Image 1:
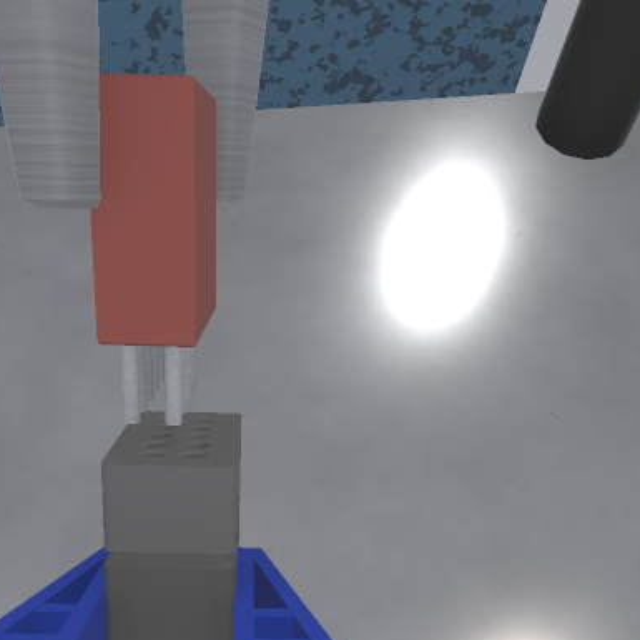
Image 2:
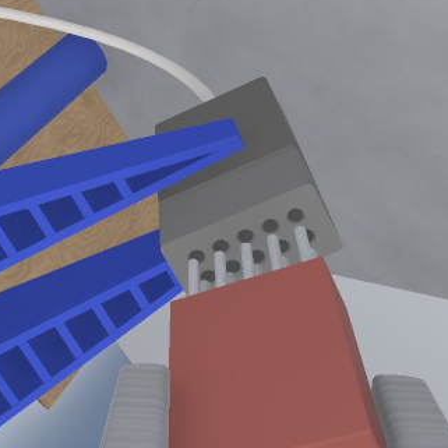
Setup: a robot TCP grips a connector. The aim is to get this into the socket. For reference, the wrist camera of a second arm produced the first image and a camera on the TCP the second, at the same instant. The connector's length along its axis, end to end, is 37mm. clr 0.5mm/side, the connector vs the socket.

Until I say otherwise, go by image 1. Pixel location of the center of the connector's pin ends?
[165, 400]
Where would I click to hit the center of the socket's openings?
[180, 435]
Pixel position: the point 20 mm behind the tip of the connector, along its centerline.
[161, 242]
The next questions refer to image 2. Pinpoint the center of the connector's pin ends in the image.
[251, 258]
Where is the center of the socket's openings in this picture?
[251, 247]
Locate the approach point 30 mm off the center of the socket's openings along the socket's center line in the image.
[288, 400]
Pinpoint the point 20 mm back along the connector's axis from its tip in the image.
[264, 360]
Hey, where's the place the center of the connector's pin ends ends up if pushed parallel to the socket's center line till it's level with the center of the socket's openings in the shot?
[246, 239]
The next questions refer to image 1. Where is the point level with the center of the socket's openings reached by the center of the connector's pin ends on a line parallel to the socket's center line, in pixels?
[165, 434]
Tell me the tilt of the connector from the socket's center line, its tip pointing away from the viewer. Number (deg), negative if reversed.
+5
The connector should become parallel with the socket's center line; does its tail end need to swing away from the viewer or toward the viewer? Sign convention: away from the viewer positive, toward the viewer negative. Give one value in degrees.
+5
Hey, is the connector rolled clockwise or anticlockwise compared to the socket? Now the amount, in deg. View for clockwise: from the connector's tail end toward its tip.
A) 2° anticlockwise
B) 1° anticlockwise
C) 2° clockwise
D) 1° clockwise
C
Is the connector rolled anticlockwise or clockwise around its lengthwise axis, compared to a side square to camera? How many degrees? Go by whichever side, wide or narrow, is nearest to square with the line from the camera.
clockwise, 9°
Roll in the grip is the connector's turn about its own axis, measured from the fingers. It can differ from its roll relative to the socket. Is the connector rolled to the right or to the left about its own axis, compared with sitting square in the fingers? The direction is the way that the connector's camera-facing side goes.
right
